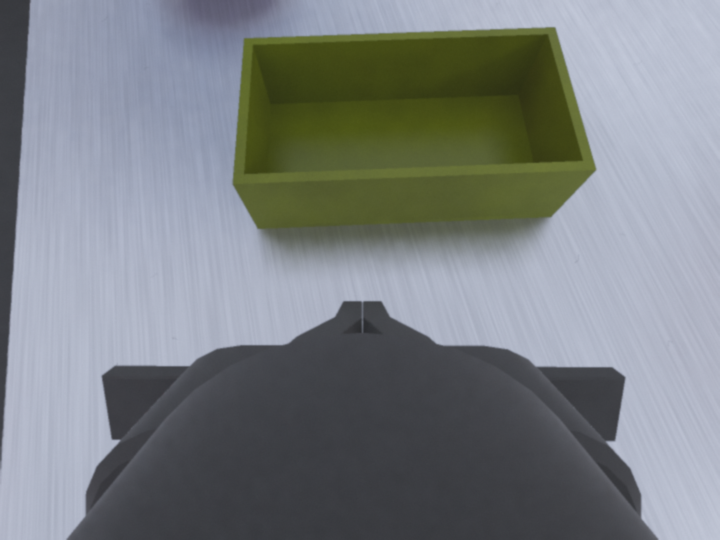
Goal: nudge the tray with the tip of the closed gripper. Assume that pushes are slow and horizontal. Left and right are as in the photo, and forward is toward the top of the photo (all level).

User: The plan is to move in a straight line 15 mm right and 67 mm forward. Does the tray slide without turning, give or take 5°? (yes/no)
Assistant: yes

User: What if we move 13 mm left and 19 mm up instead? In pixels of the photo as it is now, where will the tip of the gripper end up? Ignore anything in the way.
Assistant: [324, 307]
